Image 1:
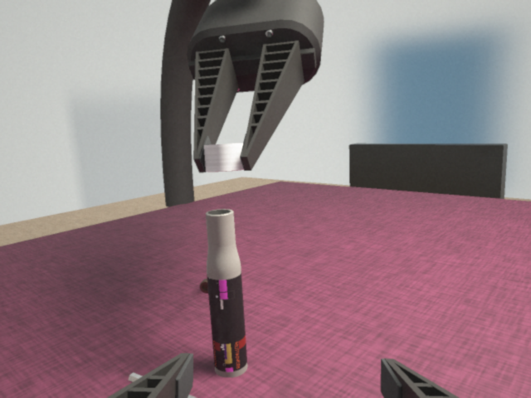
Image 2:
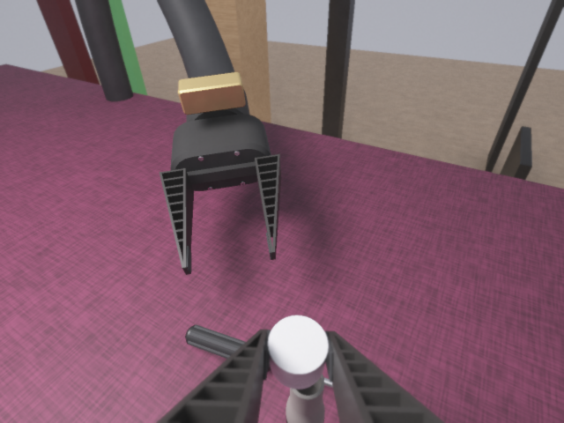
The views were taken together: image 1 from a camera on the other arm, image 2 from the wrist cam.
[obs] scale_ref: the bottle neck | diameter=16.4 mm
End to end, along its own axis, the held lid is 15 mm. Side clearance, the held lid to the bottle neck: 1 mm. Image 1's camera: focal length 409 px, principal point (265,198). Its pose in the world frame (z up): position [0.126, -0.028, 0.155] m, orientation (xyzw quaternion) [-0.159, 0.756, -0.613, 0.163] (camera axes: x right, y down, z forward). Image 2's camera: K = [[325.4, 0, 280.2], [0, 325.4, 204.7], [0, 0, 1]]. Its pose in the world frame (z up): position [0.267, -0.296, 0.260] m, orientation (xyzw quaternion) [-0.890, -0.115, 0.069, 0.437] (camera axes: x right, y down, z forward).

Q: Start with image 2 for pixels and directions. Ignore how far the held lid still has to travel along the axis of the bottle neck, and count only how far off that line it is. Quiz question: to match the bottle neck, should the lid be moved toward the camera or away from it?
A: Away from it

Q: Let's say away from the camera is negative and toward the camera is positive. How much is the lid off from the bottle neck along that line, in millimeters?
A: +3.0 mm

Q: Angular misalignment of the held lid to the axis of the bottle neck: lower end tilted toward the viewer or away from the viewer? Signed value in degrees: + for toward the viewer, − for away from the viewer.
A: -4

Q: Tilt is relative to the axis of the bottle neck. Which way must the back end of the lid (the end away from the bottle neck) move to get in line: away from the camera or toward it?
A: Away from the camera

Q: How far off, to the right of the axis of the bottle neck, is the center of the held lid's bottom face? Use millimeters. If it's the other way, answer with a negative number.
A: -4.7

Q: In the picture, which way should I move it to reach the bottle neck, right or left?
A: right

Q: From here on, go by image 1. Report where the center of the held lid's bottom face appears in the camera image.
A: (225,170)

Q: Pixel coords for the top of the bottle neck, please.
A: (219,212)

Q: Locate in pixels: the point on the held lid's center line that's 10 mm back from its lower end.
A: (224,153)

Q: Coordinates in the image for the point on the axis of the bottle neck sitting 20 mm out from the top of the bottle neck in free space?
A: (216,178)

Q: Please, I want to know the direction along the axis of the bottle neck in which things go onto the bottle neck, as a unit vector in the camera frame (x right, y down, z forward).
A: [0.05, 0.98, 0.19]

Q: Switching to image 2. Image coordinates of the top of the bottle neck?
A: (307,380)

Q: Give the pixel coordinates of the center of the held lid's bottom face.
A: (297,359)

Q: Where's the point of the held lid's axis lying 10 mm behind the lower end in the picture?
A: (297,348)

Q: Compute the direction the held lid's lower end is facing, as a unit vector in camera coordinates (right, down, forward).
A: [0.01, 0.75, 0.66]

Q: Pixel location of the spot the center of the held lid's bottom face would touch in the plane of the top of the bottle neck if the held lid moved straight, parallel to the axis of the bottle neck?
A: (296,386)

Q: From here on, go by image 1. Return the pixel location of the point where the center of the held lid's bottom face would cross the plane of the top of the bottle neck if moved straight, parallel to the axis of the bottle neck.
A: (228,211)
